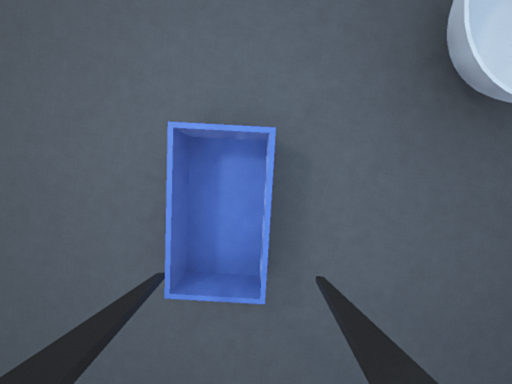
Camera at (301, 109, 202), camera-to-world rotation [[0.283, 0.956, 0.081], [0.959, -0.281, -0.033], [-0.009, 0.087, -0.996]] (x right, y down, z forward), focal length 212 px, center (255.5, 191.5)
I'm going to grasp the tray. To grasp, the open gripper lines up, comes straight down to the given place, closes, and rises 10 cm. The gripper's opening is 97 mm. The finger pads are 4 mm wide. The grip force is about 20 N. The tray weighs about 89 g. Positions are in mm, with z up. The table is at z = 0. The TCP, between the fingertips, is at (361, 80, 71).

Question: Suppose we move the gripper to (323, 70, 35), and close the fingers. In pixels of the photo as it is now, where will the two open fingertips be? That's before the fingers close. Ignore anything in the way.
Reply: (158, 213) and (280, 215)

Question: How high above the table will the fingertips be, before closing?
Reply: 35 mm

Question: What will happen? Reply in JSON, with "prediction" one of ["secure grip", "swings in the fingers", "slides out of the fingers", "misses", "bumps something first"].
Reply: {"prediction": "secure grip"}

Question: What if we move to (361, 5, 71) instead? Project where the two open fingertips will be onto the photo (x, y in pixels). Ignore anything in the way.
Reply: (57, 305) and (205, 309)

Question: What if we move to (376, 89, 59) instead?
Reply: (192, 281) and (329, 285)
